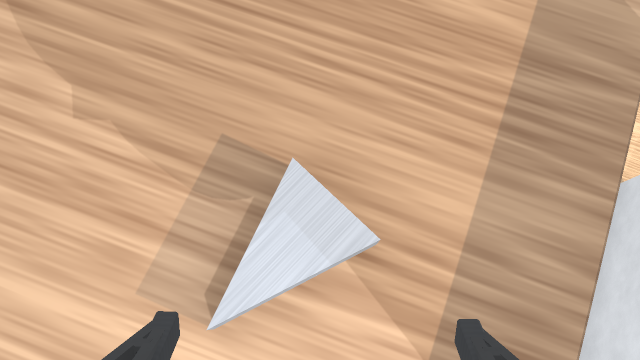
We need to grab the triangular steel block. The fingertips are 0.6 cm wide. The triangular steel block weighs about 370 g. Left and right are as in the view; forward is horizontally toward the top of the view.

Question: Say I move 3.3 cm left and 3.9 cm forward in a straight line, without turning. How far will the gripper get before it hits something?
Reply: All the way
